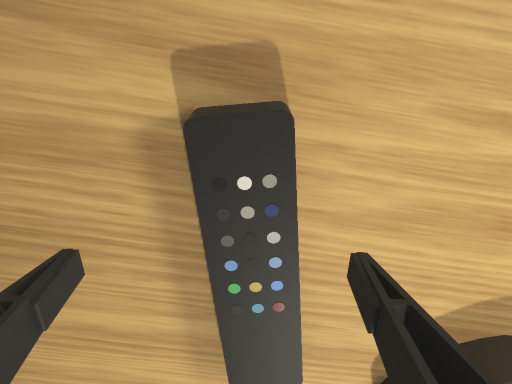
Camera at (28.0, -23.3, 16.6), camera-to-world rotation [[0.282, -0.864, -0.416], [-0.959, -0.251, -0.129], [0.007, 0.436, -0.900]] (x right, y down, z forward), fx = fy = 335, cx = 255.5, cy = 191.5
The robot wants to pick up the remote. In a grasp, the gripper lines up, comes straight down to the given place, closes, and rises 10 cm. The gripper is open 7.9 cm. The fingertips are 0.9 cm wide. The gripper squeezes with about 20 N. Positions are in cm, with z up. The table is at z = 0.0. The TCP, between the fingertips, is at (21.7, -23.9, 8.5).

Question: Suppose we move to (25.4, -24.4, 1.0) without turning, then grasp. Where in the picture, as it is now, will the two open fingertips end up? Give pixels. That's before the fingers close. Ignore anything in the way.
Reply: (175, 97) and (349, 100)

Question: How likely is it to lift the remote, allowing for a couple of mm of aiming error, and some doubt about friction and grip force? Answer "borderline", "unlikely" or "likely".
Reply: unlikely

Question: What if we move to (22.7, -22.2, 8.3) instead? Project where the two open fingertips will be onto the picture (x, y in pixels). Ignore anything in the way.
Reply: (26, 216) and (305, 220)

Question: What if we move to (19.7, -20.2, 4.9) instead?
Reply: (24, 223) and (221, 226)
